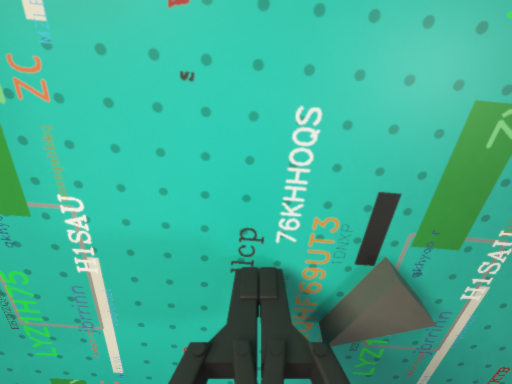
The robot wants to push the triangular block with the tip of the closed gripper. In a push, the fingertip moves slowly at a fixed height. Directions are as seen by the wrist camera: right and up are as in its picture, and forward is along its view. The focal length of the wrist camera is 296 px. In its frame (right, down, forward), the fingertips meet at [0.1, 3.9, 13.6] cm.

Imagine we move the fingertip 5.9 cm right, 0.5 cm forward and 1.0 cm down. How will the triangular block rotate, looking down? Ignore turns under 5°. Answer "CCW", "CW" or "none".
CW
